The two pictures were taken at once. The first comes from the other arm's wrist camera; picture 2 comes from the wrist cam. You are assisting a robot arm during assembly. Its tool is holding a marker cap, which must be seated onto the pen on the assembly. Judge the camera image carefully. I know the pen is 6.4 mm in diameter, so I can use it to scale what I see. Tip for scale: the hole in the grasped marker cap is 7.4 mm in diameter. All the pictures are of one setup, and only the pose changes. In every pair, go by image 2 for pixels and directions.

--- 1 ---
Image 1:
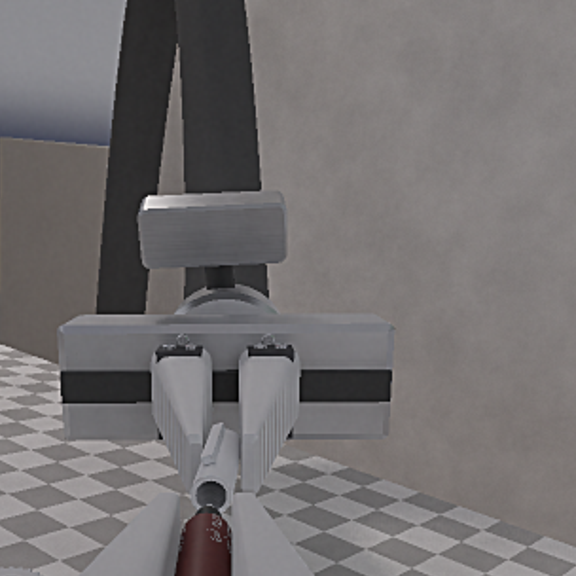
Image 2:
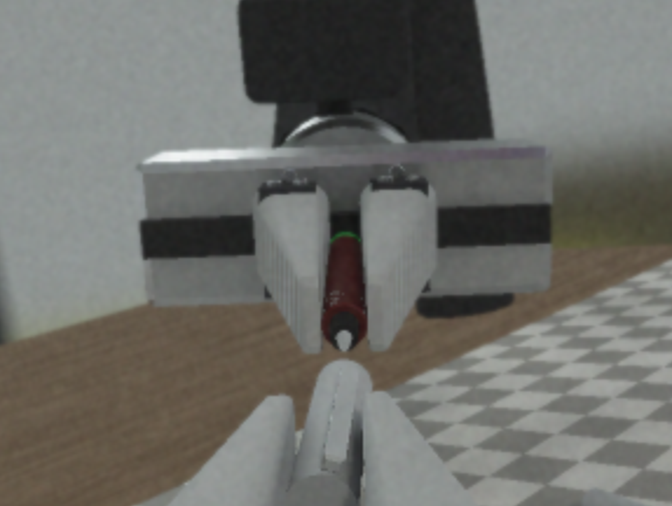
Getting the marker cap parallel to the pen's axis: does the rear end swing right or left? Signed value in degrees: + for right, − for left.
3

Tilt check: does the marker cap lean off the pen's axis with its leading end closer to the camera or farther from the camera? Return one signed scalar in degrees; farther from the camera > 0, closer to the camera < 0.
-1

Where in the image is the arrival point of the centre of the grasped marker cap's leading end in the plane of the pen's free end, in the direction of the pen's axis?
[344, 359]

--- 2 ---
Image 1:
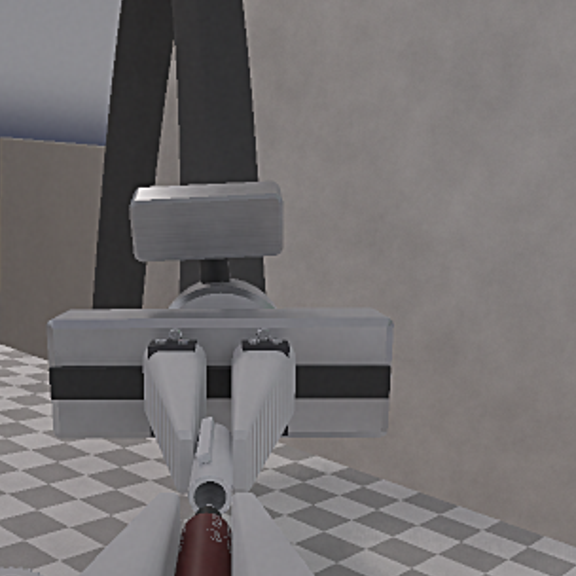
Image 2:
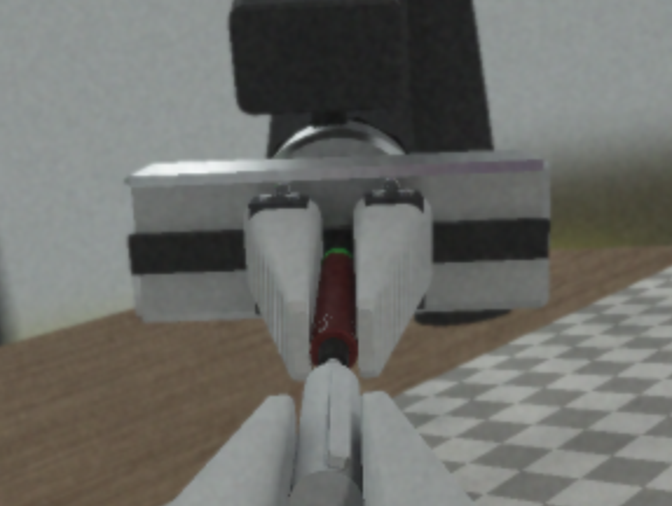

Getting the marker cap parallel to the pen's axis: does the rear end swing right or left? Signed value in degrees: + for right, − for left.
0

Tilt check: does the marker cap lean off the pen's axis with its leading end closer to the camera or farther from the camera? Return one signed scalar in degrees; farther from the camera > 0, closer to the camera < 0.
0

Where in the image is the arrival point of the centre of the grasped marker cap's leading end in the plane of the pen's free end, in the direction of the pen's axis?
[332, 376]

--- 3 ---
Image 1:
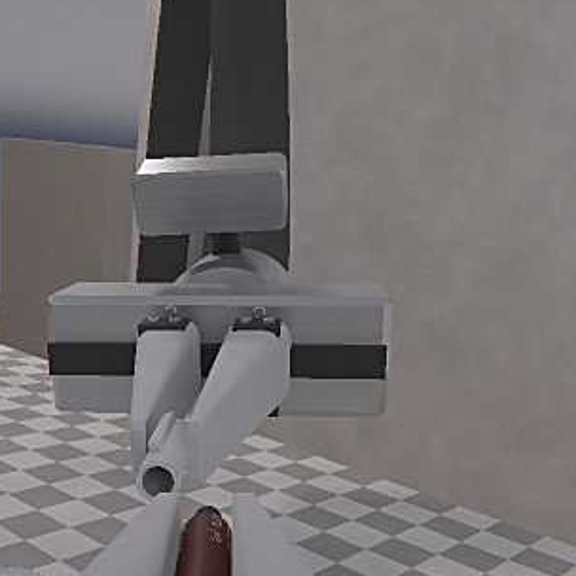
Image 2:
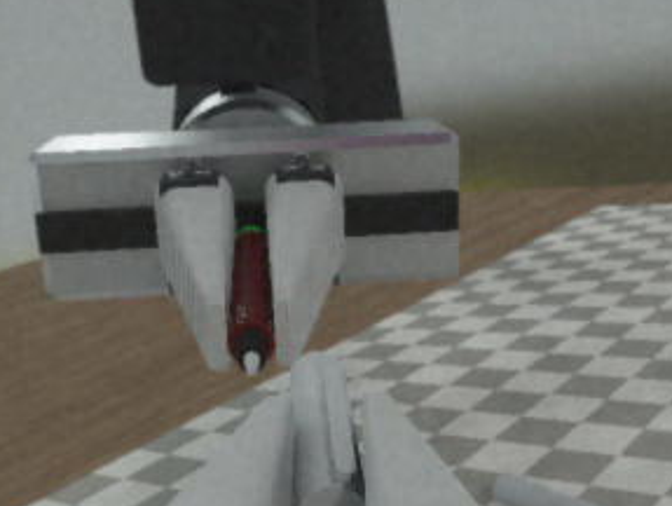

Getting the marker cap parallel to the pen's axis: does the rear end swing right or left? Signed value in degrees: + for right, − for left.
1

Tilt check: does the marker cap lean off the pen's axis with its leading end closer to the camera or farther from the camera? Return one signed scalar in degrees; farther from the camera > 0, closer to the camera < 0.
-2

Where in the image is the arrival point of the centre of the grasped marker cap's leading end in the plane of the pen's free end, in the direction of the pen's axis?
[313, 355]

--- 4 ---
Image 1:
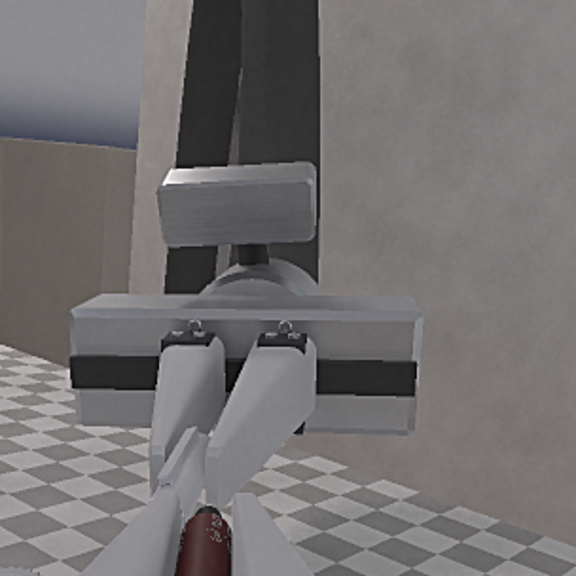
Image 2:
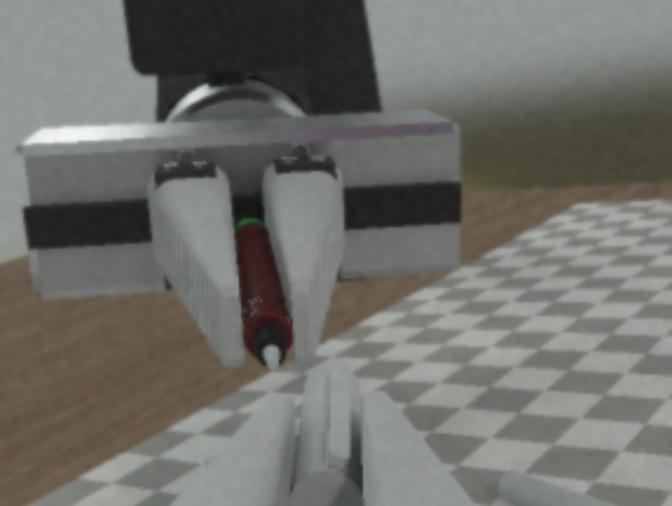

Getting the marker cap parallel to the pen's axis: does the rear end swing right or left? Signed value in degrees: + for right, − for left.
6

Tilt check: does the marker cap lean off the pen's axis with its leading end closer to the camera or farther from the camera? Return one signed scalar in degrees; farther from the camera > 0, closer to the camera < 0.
4

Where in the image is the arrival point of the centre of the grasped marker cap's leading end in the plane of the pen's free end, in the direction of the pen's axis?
[330, 382]

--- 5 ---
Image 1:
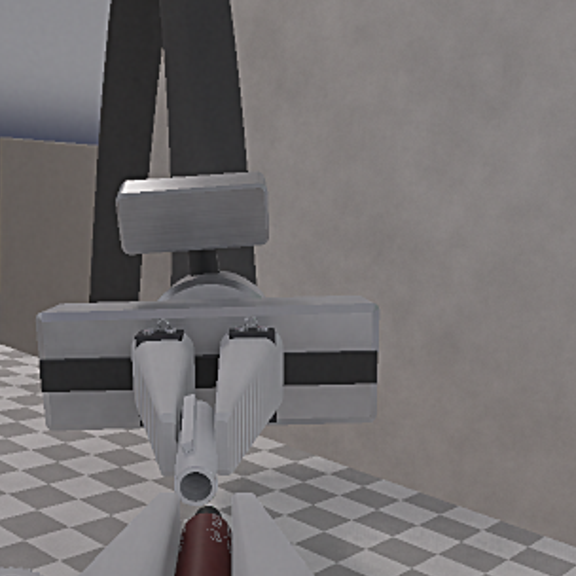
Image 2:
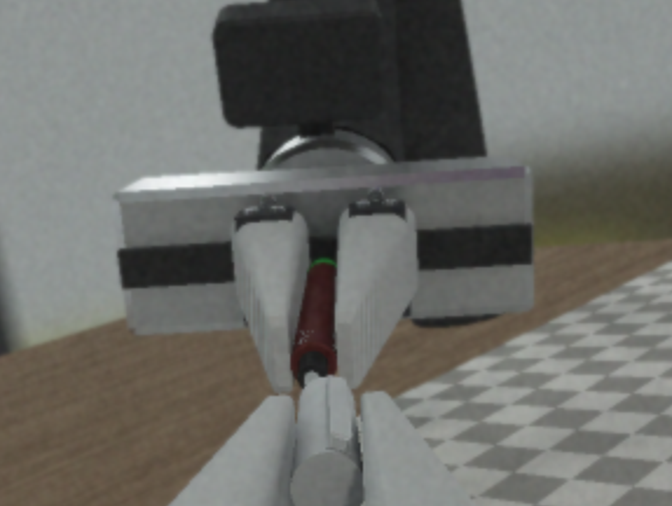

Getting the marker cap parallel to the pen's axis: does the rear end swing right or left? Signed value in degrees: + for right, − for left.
-1

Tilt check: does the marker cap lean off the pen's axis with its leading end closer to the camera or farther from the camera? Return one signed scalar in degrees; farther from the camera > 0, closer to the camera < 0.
6

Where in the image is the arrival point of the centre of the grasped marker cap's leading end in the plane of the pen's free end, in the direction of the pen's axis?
[327, 383]
